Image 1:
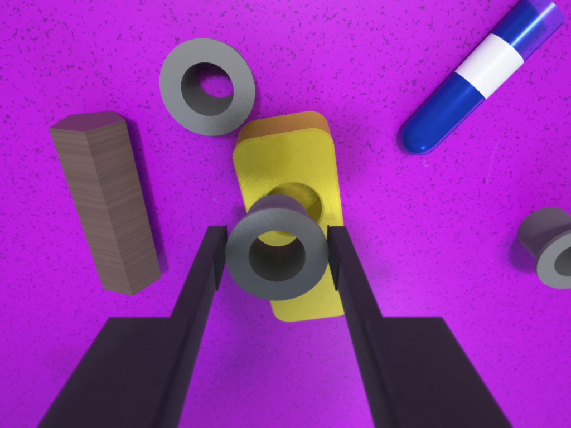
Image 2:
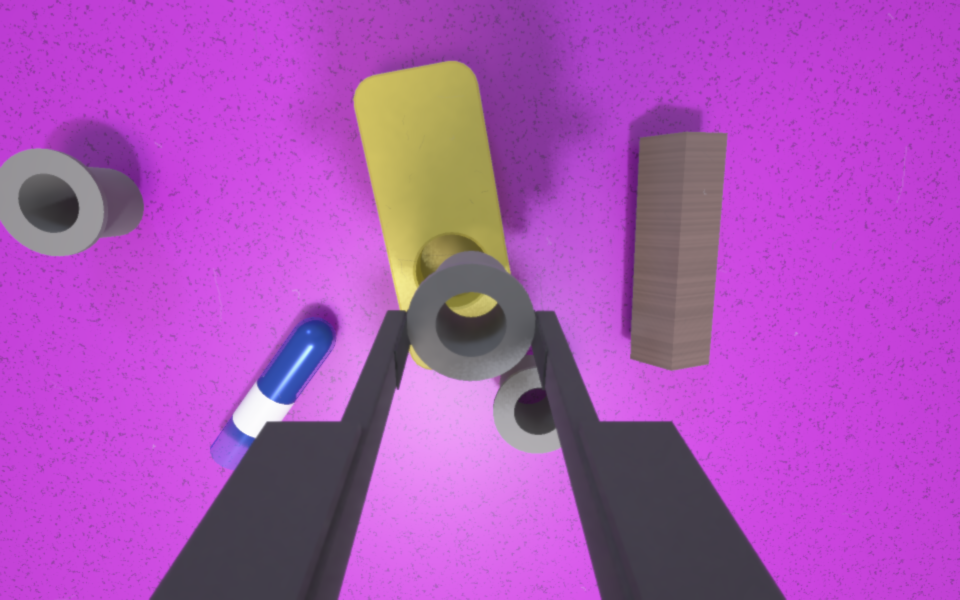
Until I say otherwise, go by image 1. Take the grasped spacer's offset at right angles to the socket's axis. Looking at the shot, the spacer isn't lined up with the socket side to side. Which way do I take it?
Right
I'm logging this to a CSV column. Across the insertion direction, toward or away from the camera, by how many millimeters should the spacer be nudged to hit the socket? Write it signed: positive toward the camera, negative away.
-3
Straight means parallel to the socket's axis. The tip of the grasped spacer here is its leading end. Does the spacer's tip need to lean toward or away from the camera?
It needs to lean toward the camera.
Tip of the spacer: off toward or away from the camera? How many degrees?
Away, 10°
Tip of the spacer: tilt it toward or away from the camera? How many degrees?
Toward, 10°
